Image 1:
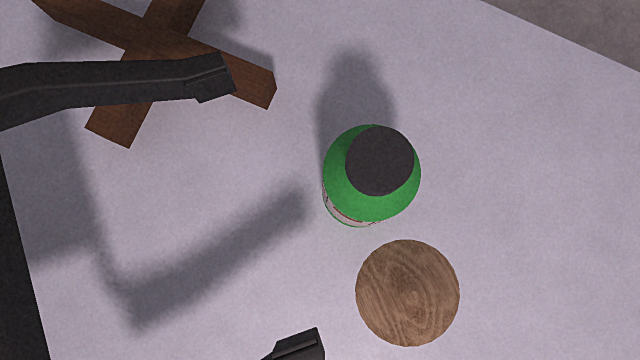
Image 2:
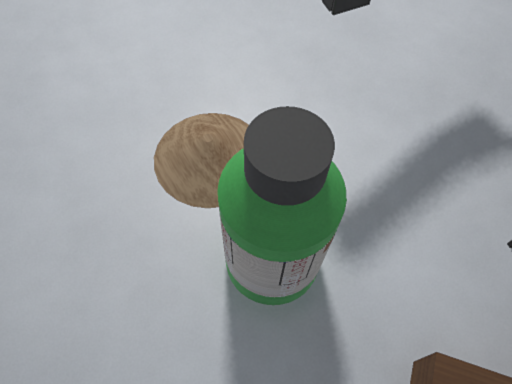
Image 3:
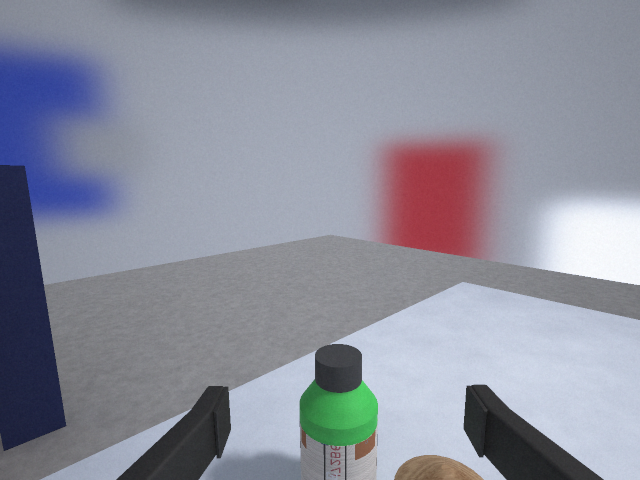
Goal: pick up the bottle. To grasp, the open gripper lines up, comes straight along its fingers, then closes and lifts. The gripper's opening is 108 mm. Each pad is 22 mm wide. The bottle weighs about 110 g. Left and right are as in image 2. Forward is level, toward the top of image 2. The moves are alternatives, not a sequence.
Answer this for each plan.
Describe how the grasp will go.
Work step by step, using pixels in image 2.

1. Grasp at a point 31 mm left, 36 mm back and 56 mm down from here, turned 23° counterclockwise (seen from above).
Open fingertips: (214, 174) and (421, 352)
Their height above the table: 47 mm
Way in: clear.
The fingers overlap it by 27 mm from their tips.
Width at the pads: 47 mm
Once gripped, the pads press on it head-on.
Weight: about 110 g
Center of mass: (277, 222)
The pads can hold that.
Answer: It's held firmly, and lifts cleanly.

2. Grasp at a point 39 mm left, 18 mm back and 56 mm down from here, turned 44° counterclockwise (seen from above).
Open fingertips: (173, 171) and (414, 258)
Their height above the table: 47 mm
Way in: clear.
The fingers overlap it by 19 mm from their tips.
Width at the pads: 45 mm
Once gripped, the pads press on it about 15° from head-on.
Weight: about 110 g
Center of mass: (277, 222)
The pads can hold that.
Answer: It's held firmly, and lifts cleanly.

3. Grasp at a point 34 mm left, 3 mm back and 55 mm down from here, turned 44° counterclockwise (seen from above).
Open fingertips: (186, 143) and (421, 224)
Their height above the table: 48 mm
Way in: clear.
The fingers overlap it by 4 mm from their tips.
They only catch its edge, so the first finger pushes it aside.
Answer: A finger catches its edge, and pushes it aside.

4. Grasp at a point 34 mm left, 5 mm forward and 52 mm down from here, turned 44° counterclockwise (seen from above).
Open fingertips: (186, 123) and (419, 202)
Their height above the table: 51 mm
Way in: clear.
Between the pads: nothing. They close 4 mm short of it.
Answer: The fingers miss it, and close on air.

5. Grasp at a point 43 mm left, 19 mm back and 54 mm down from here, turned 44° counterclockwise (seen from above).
Open fingertips: (162, 171) and (406, 259)
Their height above the table: 49 mm
Way in: clear.
The fingers overlap it by 22 mm from their tips.
Width at the pads: 46 mm
Once gripped, the pads press on it about 5° from head-on.
Weight: about 110 g
Center of mass: (277, 222)
The pads can hold that.
Answer: It's held firmly, and lifts cleanly.

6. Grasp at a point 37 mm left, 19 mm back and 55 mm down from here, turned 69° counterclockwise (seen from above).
Open fingertips: (161, 220) and (418, 208)
Their height above the table: 48 mm
Way in: clear.
The fingers overlap it by 22 mm from their tips.
Width at the pads: 46 mm
Once gripped, the pads press on it about 5° from head-on.
Weight: about 110 g
Center of mass: (277, 222)
The pads can hold that.
Answer: It's held firmly, and lifts cleanly.
